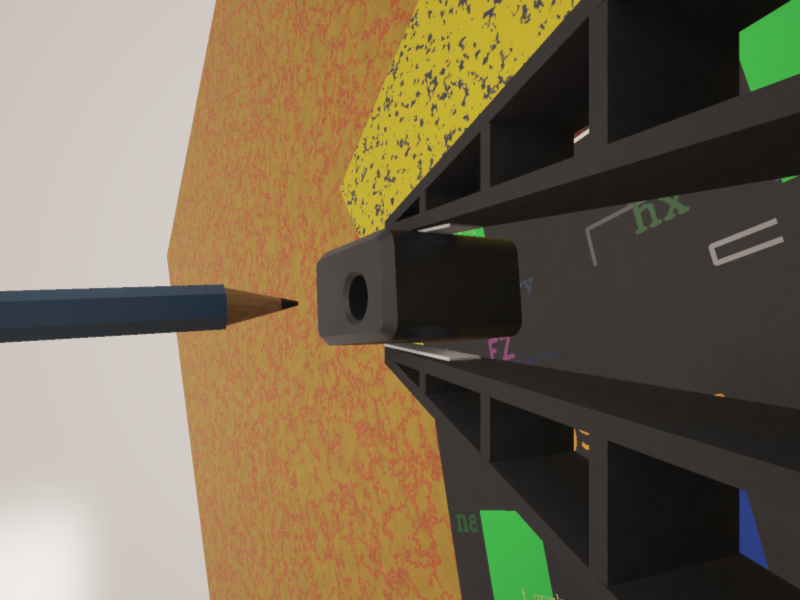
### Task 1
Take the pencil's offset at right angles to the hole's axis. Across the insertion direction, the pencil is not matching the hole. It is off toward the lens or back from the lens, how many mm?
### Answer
Back from the lens, 3.9 mm.
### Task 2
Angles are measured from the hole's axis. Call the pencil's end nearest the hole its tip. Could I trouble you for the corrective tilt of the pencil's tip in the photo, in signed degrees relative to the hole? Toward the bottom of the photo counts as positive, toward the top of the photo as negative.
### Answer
+3.1°
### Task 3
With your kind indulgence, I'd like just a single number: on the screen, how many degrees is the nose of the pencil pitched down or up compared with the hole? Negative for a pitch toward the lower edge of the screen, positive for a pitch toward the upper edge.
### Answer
+3.1°
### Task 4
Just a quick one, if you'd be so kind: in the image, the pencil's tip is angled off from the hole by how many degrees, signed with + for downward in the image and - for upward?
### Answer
-3.1°
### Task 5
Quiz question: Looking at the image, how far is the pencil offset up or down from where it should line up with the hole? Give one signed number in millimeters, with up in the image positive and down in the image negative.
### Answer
-1.6 mm
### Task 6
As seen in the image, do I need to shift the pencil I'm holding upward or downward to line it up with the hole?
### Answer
upward
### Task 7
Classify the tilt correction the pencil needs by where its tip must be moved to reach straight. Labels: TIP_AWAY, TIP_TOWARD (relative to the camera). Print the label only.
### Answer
TIP_AWAY
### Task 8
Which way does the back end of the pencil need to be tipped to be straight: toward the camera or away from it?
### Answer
The back end needs to be tipped toward the camera.
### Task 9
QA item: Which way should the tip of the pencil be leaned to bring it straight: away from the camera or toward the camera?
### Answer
The tip should be leaned 8.4° away from the camera.
